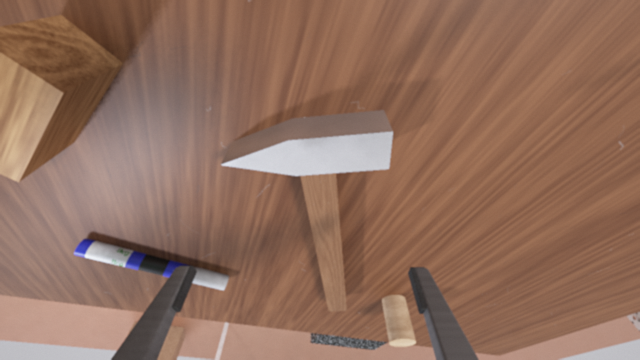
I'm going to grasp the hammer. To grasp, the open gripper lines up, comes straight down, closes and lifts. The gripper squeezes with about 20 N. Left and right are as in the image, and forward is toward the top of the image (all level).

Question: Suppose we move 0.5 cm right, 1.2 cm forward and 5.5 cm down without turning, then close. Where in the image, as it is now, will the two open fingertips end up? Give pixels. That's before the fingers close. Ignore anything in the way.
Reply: (231, 175) and (397, 175)

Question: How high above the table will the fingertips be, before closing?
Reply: 2.2 cm

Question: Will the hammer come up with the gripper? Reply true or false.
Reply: false
